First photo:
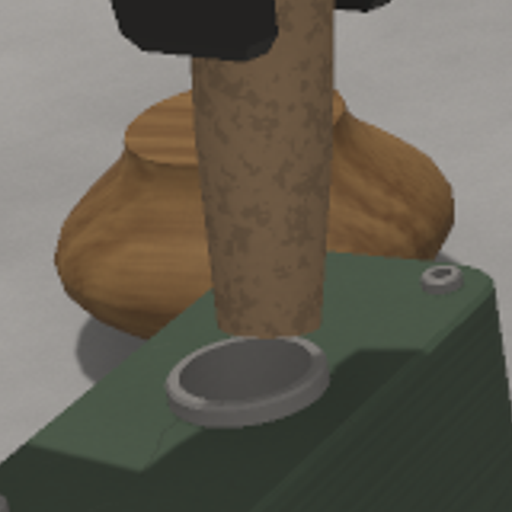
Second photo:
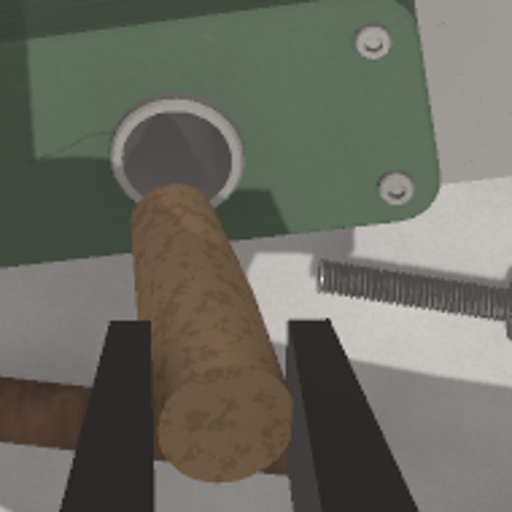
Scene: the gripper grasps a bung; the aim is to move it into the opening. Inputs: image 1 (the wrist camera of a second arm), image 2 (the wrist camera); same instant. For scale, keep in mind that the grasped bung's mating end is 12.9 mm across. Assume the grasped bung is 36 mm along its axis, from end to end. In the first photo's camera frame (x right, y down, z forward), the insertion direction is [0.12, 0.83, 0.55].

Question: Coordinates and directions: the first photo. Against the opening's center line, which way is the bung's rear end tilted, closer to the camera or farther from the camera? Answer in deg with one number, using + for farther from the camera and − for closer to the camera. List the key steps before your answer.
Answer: If it were straight, the bung would be seen about 65° from end-on
It's seen about 74° from end-on
Its rear end leans 74 - 65 = 9° farther from the camera, so its tip points closer to the camera
Answer: 9

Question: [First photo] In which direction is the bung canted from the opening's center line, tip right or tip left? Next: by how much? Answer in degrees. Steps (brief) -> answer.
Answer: Tip at (269, 324)
20 mm back along its center line: (263, 116)
If it were straight, that would be at (232, 128)
The difference has a component of 33.4 px right
At about 10.77 px/mm, that's 33.4 / 10.77 = 3.1 mm
Its rear end leans asin(3.1 / 20) = 9° that way, so its tip points left
Answer: Left, 9 degrees

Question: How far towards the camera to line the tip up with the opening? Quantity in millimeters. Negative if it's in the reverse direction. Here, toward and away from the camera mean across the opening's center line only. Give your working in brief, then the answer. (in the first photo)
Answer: The first photo: tip at (269, 324), opening at (245, 369)
The second photo: tip at (172, 220), opening at (176, 160)
Let g be the gap along the axis, d the offset away from the first photo's camera, and s the offset to the right in the first photo
s ≈ 3.1 mm
In the first photo it looks 3.8 mm out along the axis: 0.9 g + 0.43 d = 3.8
In the second photo it looks 6.9 mm out along the axis: 0.52 g - 0.67 d + 0.53 s = 6.9
Solving: g = 5.8 mm, d = -3.3 mm
Answer: -3.3

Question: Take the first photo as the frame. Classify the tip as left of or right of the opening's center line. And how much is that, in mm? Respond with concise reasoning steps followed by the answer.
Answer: Tip at (269, 324), opening at (245, 369)
Gap along the axis ≈ 5.8 mm
Pushed straight in, it lands at (279, 378)
Its miss has a component of 31.6 px right
Scale that way ≈ 10.28 px/mm
Offset = 31.6 / 10.28 = 3.1 mm
Answer: Right, 3.1 mm

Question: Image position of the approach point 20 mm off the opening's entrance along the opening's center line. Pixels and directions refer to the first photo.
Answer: (208, 179)

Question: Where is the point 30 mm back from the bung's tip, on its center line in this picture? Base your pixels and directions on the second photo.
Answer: (217, 387)

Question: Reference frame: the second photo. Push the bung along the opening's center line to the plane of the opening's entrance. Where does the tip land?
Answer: (175, 193)

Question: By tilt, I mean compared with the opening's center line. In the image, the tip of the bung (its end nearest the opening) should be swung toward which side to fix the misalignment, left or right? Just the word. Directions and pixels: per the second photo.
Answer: right
